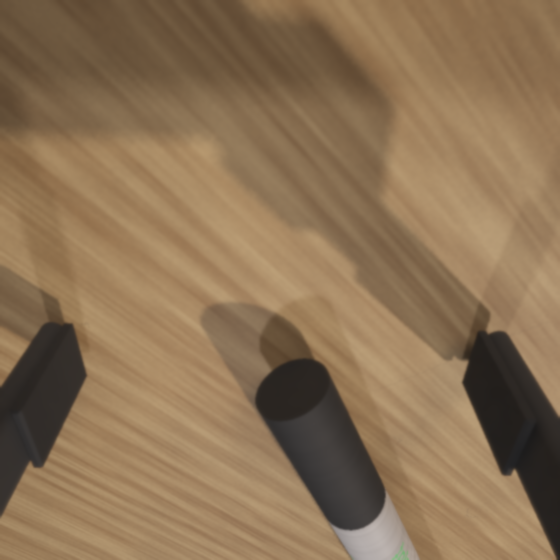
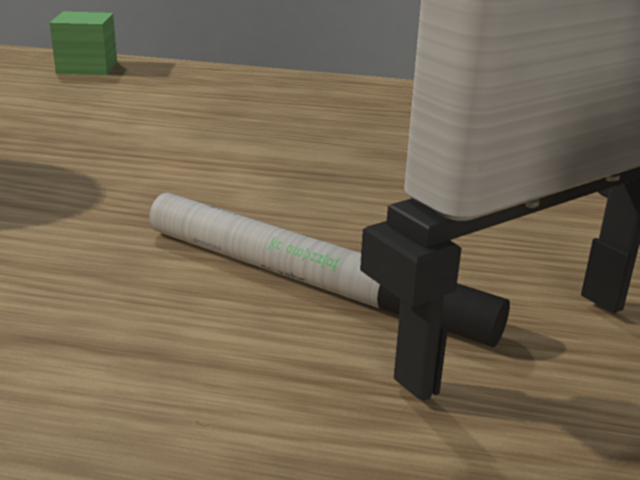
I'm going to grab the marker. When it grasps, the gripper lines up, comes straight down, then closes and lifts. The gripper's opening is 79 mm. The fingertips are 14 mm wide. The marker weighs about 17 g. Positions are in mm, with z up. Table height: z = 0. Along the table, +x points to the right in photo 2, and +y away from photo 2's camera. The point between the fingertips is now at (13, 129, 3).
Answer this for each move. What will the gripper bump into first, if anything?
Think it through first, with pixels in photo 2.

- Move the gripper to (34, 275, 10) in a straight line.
Path of the gripper's tip: (517, 340) to (495, 152)
Height above the table: 3 mm to 10 mm
After 27 mm, a finger hits the marker at (412, 308).
Answer: The marker
